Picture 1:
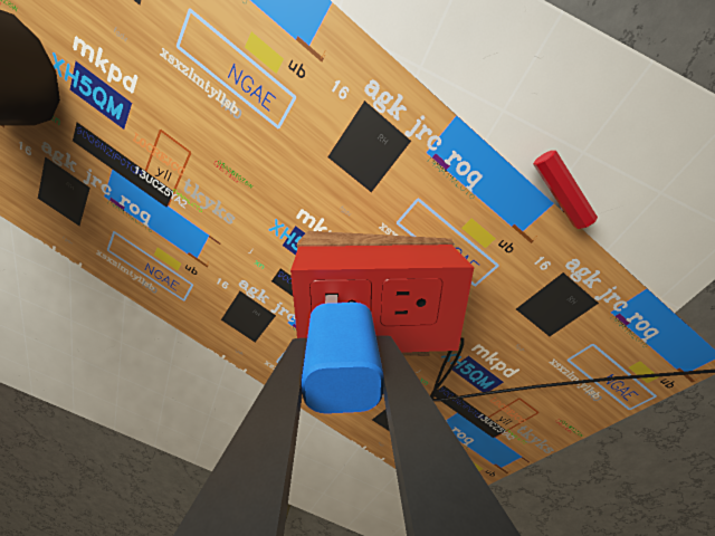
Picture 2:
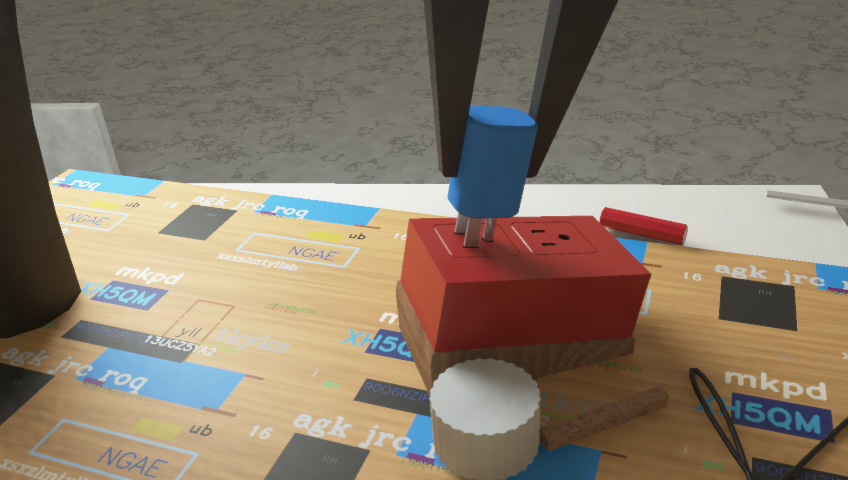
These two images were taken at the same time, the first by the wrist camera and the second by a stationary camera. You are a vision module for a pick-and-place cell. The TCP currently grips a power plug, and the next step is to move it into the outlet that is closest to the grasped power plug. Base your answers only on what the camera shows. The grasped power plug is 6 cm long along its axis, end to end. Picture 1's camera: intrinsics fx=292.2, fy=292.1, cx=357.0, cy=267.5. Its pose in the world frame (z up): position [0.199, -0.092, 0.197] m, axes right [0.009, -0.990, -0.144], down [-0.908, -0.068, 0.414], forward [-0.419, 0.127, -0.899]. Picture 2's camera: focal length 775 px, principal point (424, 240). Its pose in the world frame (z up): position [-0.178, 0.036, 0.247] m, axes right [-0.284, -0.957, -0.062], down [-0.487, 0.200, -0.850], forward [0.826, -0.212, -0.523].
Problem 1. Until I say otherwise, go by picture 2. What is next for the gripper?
It's lined up and straight, so push it straight in.
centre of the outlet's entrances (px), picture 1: (341, 304)
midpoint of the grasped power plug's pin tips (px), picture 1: (341, 305)
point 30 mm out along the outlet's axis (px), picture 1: (341, 338)
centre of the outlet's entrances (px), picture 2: (476, 239)
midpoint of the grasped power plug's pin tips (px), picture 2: (476, 239)
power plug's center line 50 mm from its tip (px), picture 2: (495, 138)
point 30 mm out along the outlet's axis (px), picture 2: (487, 180)
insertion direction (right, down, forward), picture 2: [-0.13, 0.87, 0.47]
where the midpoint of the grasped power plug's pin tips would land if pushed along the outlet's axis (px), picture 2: (475, 239)
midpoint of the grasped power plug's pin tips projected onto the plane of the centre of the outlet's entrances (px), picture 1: (341, 305)
